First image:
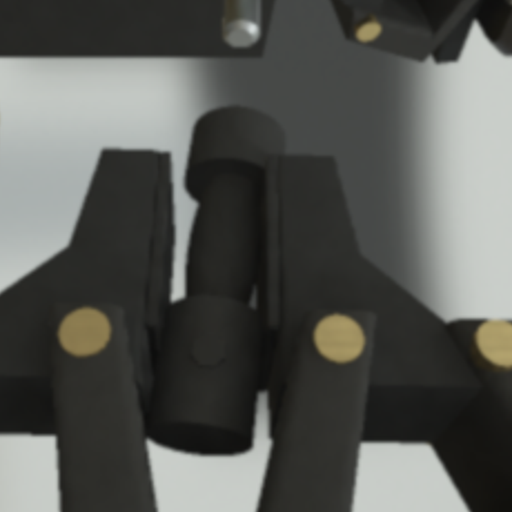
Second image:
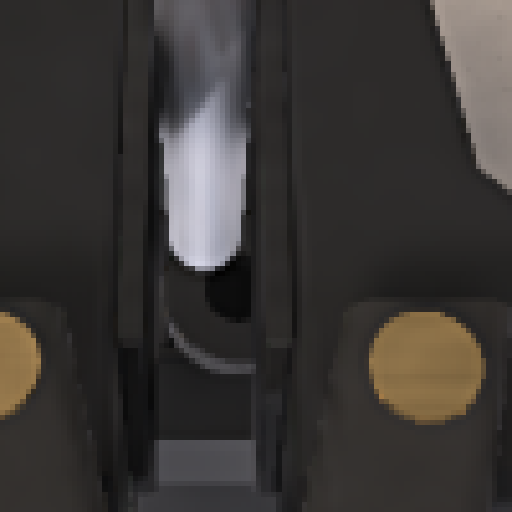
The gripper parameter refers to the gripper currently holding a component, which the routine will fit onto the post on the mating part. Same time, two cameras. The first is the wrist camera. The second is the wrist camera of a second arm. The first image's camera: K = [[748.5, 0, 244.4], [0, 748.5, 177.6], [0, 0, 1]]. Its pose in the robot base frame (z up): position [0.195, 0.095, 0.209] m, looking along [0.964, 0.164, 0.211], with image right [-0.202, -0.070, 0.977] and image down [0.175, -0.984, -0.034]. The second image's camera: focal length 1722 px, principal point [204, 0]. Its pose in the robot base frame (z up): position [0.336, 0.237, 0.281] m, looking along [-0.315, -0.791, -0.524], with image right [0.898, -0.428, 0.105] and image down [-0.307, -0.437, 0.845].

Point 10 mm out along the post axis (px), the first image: [240, 92]
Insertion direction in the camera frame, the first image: [0.01, -0.82, 0.57]
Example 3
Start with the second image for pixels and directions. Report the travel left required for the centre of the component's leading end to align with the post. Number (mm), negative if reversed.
2.6
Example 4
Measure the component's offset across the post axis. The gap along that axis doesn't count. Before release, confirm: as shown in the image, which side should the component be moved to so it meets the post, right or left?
Left
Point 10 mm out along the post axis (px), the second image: [204, 270]
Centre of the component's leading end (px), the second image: [237, 287]
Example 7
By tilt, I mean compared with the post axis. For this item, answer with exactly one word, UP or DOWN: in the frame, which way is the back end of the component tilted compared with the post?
UP
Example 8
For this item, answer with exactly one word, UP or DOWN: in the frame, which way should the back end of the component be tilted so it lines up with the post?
DOWN
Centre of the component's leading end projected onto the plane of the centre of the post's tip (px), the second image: [241, 238]
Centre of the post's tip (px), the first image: [240, 38]
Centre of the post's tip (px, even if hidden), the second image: [204, 237]
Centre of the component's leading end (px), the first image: [239, 135]
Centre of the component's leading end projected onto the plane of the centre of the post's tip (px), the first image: [240, 51]
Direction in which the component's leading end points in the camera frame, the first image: [0.10, -0.81, 0.58]
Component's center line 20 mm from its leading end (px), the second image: [232, 318]
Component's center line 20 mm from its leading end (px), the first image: [221, 271]
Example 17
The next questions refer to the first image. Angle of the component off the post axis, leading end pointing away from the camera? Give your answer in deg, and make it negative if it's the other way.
1
